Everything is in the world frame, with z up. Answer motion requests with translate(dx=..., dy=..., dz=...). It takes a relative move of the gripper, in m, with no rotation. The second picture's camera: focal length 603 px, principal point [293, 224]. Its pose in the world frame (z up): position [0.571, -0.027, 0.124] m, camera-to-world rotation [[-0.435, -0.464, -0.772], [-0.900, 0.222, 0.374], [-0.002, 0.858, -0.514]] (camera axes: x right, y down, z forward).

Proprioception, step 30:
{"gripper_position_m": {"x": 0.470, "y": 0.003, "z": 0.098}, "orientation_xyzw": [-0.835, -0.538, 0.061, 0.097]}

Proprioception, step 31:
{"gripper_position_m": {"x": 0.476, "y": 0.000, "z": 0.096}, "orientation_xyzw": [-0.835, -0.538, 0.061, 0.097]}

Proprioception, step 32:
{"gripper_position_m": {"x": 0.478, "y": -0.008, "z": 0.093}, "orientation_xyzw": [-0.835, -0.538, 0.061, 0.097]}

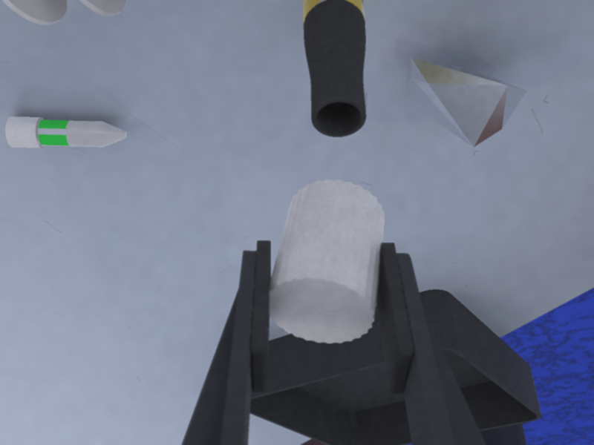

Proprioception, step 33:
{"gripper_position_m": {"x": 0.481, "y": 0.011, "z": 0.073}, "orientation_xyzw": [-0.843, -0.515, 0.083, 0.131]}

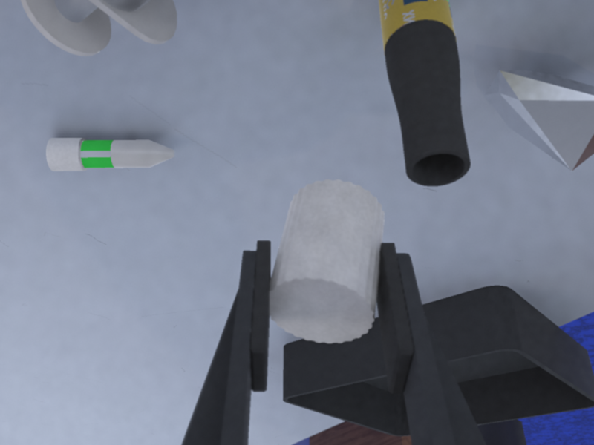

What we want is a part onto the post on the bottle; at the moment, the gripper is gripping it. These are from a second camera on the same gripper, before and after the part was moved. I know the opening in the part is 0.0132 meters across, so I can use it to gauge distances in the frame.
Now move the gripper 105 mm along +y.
translate(dx=0.000, dy=0.105, dz=0.000)
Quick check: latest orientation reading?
[-0.843, -0.515, 0.083, 0.131]
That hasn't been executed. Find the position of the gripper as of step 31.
{"x": 0.476, "y": 0.000, "z": 0.096}
